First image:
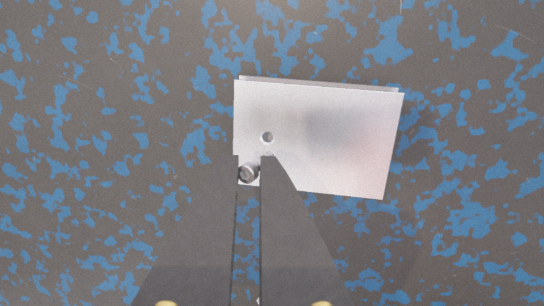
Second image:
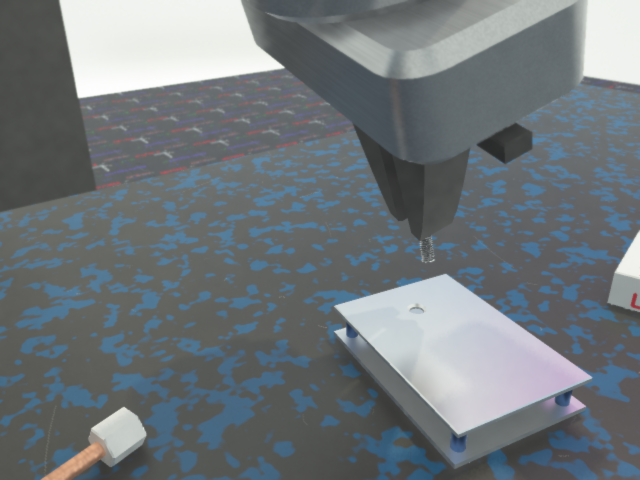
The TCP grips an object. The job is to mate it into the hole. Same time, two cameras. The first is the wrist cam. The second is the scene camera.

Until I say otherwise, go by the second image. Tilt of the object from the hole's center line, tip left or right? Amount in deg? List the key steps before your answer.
Tip at (428, 260)
10 mm back along its center line: (425, 234)
If it were straight, that would be at (430, 236)
The difference has a component of 5.1 px left
At about 2.73 px/mm, that's 5.1 / 2.73 = 1.9 mm
Its rear end leans asin(1.9 / 10) = 11° that way, so its tip points right
So: 11° right
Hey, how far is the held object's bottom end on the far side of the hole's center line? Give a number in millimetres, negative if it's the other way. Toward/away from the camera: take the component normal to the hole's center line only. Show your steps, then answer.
The second image: tip at (428, 260), hole at (416, 308)
The first image: tip at (270, 155), hole at (267, 137)
Let g be the gap along the axis, d the offset away from the second image's camera, and s the offset to the right in the second image
s ≈ 3.0 mm
In the second image it looks 18.3 mm out along the axis: 0.84 g + 0.54 d = 18.3
In the first image it looks 4.1 mm across the axis (right is positive): -0.94 d + 0.33 s = 4.1
Solving: g = 23.9 mm, d = -3.3 mm
So: -3.3
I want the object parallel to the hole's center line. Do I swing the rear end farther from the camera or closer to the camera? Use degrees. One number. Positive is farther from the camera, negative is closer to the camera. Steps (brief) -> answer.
If it were straight, the object would be seen about 62° from end-on
It's seen about 77° from end-on
Its rear end leans 77 - 62 = 15° farther from the camera, so its tip points closer to the camera
So: -15
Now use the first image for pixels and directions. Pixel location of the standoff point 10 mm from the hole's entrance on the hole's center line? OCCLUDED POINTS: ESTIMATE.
(264, 144)
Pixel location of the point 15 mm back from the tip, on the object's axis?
(254, 168)
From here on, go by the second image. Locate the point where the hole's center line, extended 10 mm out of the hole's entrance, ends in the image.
(418, 287)
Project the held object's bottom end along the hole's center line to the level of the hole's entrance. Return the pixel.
(424, 313)
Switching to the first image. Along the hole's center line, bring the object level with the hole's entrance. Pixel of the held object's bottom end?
(276, 137)
